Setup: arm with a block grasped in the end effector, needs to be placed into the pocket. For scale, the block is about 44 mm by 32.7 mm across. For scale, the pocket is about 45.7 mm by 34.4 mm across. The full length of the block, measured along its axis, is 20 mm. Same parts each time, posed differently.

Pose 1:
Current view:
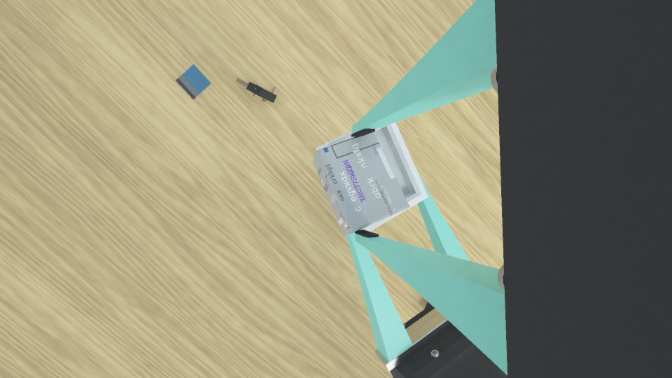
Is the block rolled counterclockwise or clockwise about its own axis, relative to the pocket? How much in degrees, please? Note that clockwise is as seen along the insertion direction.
6 degrees clockwise
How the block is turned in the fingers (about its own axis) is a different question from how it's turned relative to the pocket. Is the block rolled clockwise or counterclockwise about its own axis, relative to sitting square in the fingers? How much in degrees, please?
19 degrees counterclockwise
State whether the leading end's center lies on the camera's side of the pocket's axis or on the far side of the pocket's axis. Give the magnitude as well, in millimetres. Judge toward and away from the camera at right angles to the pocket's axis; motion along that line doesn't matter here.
20.0 mm to the camera's side
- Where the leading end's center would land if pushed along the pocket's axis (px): x=349, y=188

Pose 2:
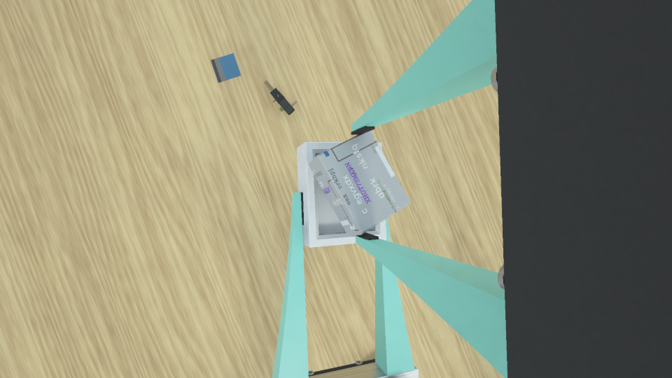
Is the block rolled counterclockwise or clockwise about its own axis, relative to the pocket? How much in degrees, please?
26 degrees counterclockwise
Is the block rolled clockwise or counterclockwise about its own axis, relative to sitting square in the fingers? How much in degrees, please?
25 degrees counterclockwise
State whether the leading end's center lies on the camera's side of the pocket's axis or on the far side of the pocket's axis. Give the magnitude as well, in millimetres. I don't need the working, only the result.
1.5 mm to the far side
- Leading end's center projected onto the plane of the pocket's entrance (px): x=349, y=186

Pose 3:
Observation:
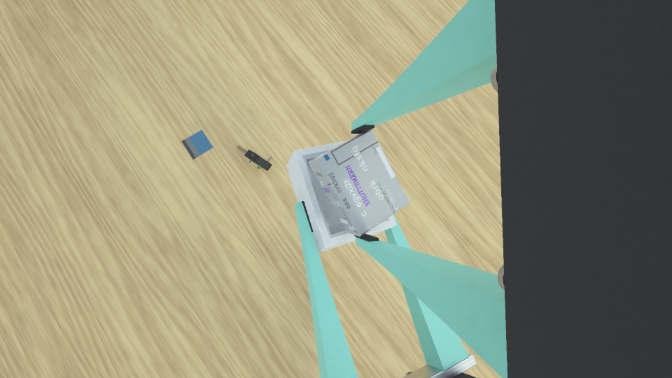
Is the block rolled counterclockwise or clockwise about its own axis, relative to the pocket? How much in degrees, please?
17 degrees counterclockwise
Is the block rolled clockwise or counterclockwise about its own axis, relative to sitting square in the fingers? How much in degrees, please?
28 degrees counterclockwise
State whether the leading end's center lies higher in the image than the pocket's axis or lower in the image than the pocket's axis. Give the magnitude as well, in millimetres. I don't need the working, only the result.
0.4 mm higher
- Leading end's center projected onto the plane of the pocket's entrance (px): x=346, y=187

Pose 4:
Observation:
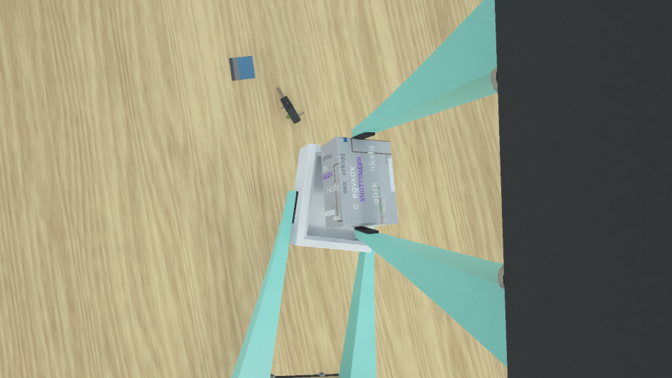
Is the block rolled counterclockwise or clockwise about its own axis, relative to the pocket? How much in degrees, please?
9 degrees counterclockwise
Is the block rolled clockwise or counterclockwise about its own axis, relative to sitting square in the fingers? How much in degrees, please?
3 degrees clockwise
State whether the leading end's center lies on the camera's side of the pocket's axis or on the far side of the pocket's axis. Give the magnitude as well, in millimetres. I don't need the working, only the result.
1.2 mm to the far side
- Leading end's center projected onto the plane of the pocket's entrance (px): x=342, y=188
